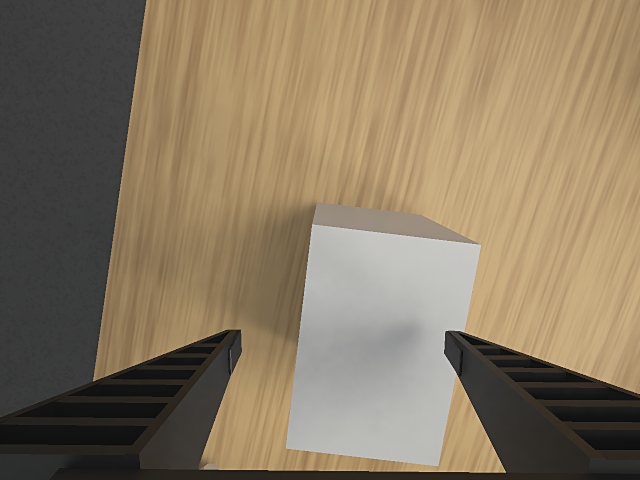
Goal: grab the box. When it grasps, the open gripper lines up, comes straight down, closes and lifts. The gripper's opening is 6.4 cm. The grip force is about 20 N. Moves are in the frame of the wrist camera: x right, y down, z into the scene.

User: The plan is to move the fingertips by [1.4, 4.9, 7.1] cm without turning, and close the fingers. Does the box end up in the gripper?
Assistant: No

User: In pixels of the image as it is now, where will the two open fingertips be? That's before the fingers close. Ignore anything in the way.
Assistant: [298, 405] and [429, 406]
